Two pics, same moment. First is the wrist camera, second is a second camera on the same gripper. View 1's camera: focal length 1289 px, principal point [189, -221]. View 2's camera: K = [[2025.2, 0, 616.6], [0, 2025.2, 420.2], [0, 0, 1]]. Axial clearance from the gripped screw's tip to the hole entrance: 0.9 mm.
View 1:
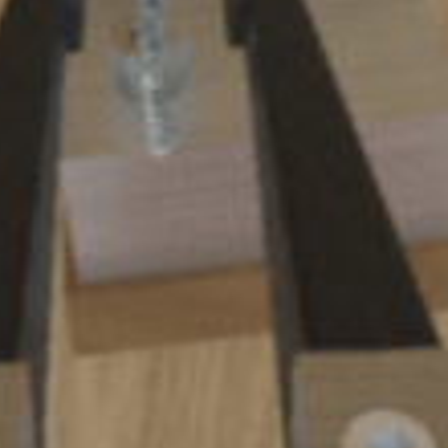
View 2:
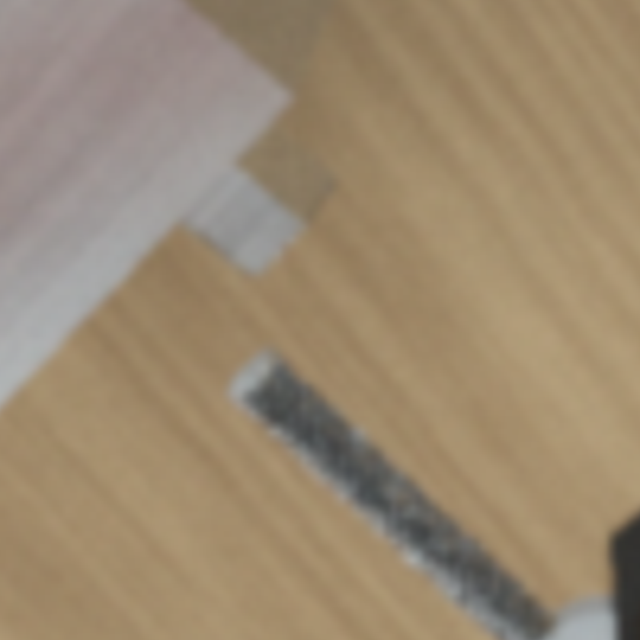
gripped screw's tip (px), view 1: [157, 143]
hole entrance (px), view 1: [146, 33]
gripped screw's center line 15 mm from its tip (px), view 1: [155, 53]
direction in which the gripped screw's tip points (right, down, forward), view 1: [0.01, 0.90, 0.44]
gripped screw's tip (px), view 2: [250, 371]
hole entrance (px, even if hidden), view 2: [291, 228]
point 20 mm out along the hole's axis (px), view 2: [466, 378]
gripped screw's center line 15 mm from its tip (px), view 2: [393, 504]
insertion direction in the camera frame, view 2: [-0.71, -0.62, -0.33]
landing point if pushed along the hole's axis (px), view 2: [241, 363]
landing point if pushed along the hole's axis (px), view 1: [157, 148]

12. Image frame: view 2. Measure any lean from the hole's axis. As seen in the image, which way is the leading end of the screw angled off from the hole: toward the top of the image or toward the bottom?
top

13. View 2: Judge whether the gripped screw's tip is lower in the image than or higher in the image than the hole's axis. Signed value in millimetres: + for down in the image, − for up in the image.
11

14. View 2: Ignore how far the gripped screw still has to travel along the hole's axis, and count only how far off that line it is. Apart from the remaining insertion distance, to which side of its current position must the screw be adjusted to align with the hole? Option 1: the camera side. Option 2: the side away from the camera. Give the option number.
2

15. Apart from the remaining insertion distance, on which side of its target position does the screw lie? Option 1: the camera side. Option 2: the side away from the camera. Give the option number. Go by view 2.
1

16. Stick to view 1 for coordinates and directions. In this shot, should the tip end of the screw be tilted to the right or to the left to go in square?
It should be tilted to the right.

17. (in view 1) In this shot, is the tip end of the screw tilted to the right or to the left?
It's tilted to the left.
